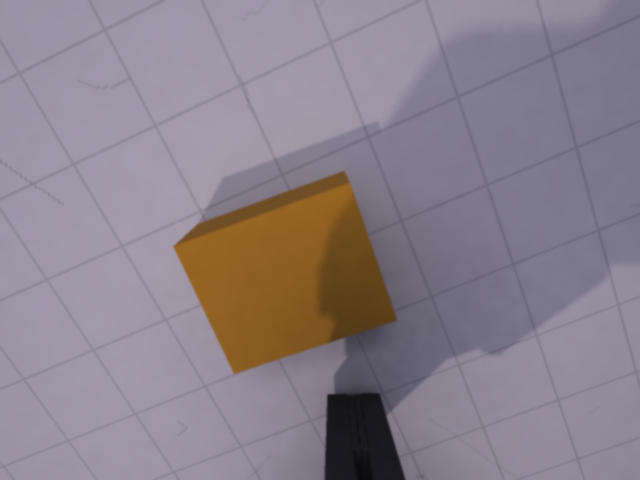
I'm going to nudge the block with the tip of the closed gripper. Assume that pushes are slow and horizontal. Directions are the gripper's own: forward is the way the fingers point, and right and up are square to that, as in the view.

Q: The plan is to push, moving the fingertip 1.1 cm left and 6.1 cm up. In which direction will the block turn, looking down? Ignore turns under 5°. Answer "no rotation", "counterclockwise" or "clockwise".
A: counterclockwise

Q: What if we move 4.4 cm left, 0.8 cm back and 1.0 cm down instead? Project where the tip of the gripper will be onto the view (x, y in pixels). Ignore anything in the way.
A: [222, 463]

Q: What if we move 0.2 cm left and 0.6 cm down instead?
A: [346, 432]

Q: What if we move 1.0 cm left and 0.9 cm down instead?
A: [324, 440]

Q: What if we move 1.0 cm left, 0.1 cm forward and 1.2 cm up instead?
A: [323, 386]
